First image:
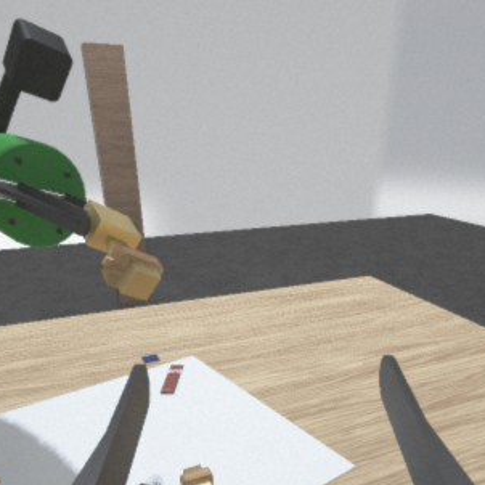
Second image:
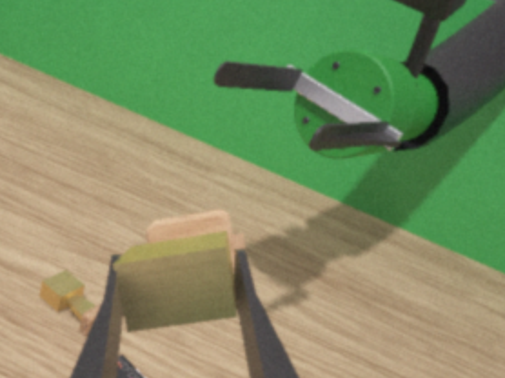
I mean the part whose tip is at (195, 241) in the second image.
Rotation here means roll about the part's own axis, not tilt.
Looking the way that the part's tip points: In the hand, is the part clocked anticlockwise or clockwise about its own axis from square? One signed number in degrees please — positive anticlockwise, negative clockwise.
8
